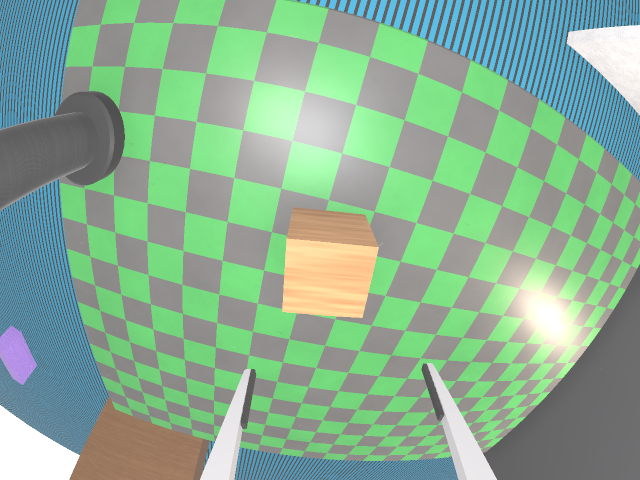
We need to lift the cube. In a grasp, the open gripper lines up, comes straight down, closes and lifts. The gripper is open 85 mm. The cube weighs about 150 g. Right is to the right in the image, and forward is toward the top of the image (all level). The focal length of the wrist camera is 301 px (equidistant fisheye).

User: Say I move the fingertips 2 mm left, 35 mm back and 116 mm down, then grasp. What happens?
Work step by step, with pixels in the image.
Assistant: Open fingertips: [279, 294] and [376, 292]
Their height above the table: 30 mm
Way in: clear.
The fingers overlap it by 33 mm from their tips.
They meet a corner or a slope.
That's too steep for friction to hold.
Answer: It slips out as the fingers close.

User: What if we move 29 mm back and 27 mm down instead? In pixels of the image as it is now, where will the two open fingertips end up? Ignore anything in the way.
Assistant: [268, 367] and [401, 364]

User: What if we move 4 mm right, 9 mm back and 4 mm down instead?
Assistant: [266, 377] and [423, 371]
